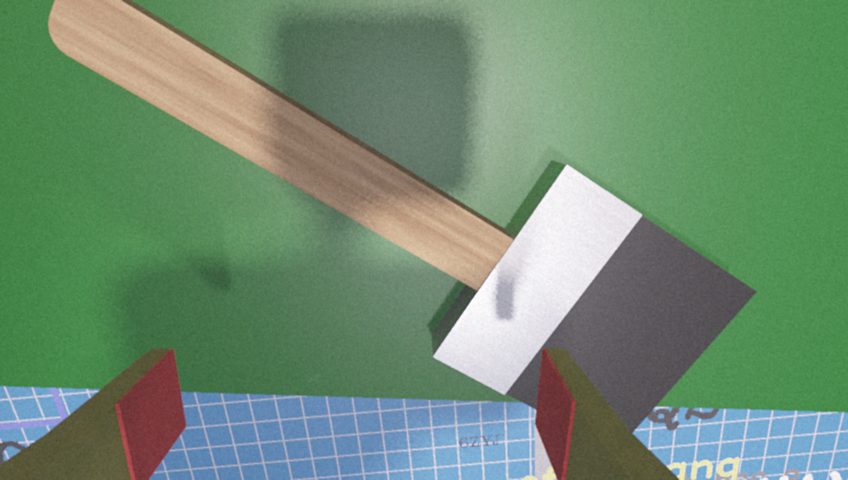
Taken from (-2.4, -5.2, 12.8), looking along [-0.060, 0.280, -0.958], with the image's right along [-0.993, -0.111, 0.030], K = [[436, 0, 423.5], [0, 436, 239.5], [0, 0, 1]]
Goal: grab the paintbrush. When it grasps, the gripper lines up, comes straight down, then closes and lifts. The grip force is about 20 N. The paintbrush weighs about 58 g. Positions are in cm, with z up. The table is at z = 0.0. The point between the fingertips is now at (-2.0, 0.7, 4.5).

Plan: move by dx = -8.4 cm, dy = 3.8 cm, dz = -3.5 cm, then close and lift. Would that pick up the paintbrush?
No.
